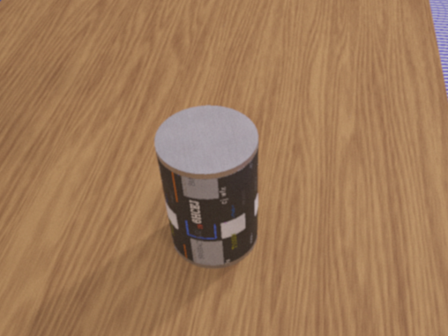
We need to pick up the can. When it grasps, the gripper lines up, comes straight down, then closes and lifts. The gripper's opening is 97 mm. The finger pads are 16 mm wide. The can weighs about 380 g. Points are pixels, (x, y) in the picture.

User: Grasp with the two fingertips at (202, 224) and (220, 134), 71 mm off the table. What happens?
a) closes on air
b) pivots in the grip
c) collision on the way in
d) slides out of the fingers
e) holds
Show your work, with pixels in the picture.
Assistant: Way in: clear.
The fingers overlap it by 39 mm from their tips.
Width at the pads: 73 mm
Once gripped, the pads press on it head-on.
Weight: about 380 g
Center of mass: (211, 190), 2 mm horizontally from the middle of where it's gripped
The pads can hold that.
Answer: e
